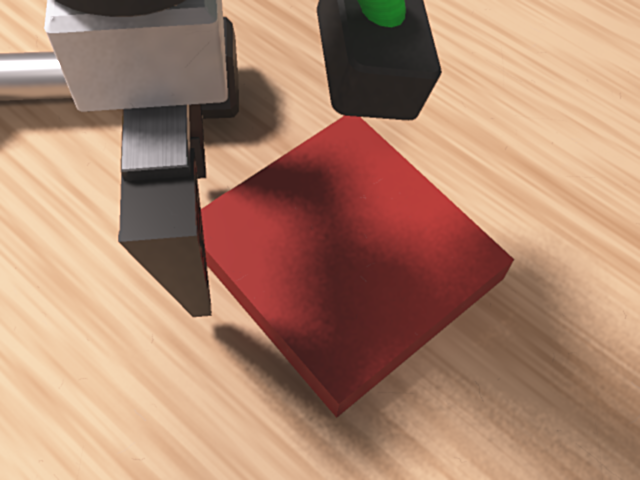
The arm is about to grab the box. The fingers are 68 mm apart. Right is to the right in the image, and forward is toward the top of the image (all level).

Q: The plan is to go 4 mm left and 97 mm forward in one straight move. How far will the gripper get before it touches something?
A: About 21 mm
